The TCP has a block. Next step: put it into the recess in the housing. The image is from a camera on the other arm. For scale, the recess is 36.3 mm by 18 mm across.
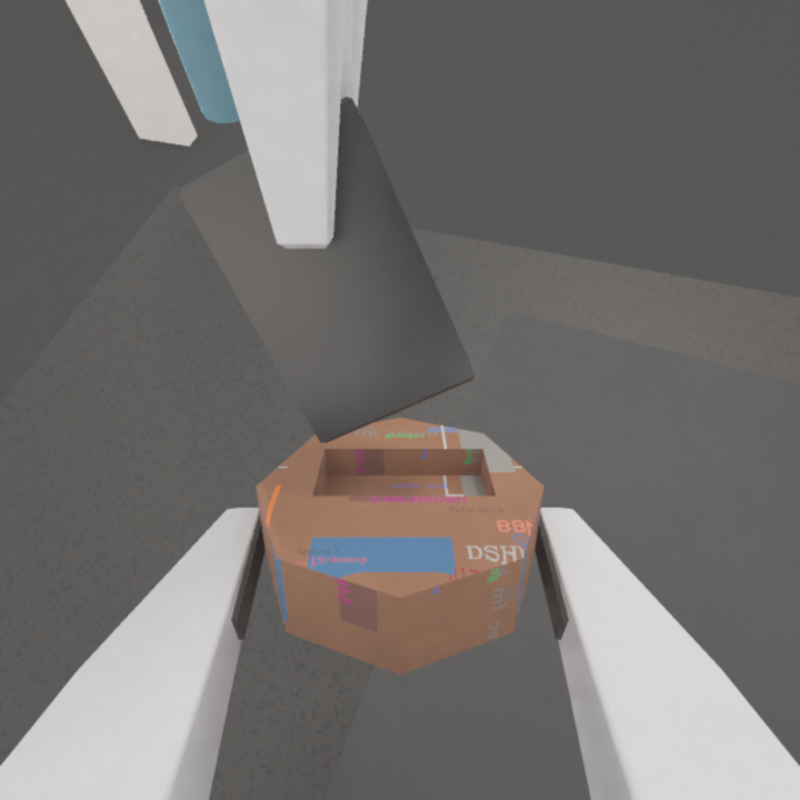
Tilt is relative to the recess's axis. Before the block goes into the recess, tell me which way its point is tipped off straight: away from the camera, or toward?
Toward
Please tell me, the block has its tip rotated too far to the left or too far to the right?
Too far to the right.
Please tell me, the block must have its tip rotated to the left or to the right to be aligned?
To the left.
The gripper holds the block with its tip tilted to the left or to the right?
The tip is tilted to the right.
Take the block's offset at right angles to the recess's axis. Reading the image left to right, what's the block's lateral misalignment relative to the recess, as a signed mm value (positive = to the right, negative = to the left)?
-1 mm
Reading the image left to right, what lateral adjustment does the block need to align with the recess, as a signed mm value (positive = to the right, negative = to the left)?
+1 mm
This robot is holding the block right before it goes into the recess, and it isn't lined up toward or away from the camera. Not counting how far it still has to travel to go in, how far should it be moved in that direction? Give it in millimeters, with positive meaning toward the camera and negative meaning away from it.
-5 mm
